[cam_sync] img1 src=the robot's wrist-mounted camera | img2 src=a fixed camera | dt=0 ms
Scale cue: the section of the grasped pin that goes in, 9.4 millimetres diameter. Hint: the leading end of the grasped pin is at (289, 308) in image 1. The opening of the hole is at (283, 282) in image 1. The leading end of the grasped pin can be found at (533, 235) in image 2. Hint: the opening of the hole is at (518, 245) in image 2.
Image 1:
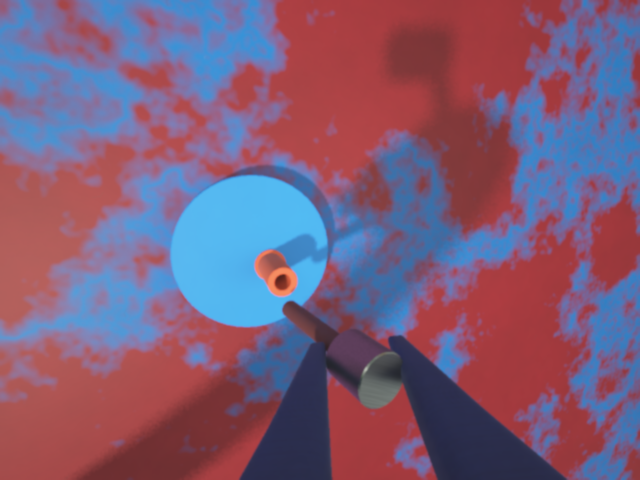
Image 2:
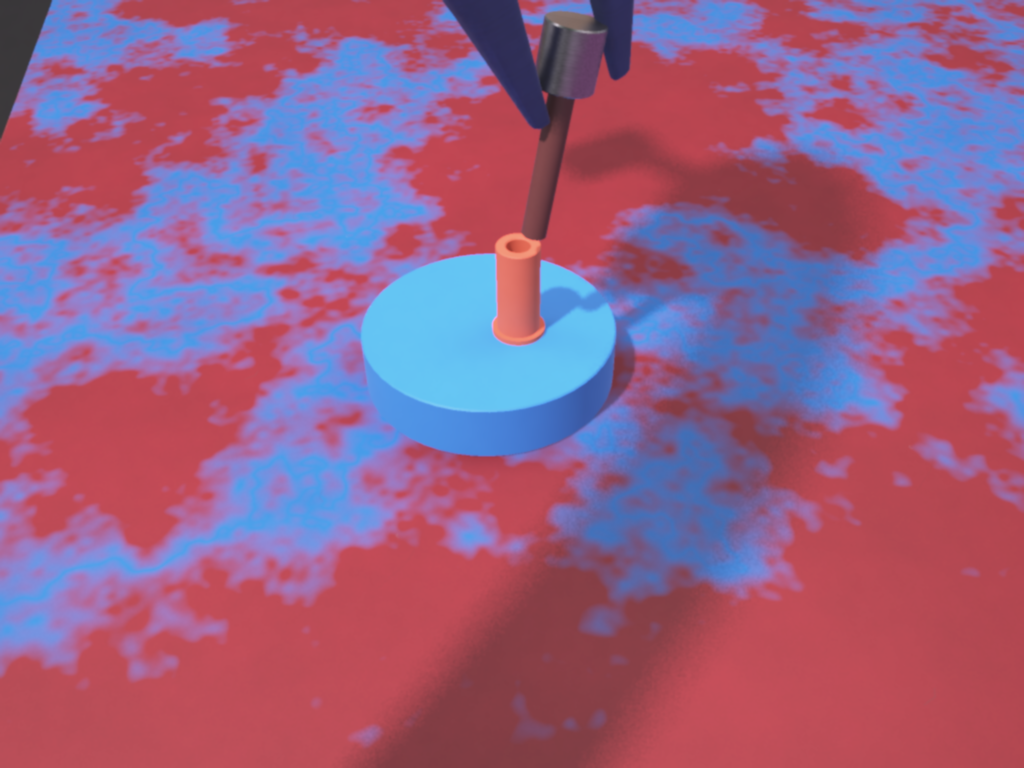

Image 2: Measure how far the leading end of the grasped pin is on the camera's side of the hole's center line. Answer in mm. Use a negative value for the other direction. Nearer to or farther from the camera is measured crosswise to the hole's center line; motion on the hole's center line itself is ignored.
10.1
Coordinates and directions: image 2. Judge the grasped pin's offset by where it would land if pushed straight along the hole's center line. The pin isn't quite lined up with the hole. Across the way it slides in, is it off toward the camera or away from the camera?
toward
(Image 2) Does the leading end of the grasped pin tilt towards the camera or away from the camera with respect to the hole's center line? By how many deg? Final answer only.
towards, 6°
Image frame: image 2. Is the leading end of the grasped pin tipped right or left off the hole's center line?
left
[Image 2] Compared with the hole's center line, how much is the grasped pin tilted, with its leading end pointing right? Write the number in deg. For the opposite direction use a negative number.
-10
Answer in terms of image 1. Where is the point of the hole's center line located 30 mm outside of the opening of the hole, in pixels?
(296, 300)
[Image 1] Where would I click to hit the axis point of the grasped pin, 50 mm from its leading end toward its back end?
(339, 347)
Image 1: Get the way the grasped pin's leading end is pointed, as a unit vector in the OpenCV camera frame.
[-0.50, -0.15, 0.85]
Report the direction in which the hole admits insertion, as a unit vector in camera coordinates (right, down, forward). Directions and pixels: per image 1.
[-0.32, -0.18, 0.93]
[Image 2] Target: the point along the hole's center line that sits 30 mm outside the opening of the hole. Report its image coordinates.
(517, 175)
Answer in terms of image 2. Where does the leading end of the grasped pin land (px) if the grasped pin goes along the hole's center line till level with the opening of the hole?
(533, 260)
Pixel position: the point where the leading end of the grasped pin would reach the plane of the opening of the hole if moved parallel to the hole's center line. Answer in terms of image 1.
(284, 301)
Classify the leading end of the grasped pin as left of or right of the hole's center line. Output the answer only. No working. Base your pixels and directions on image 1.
right
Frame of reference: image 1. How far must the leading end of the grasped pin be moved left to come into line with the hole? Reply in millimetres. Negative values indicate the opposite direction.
0.8
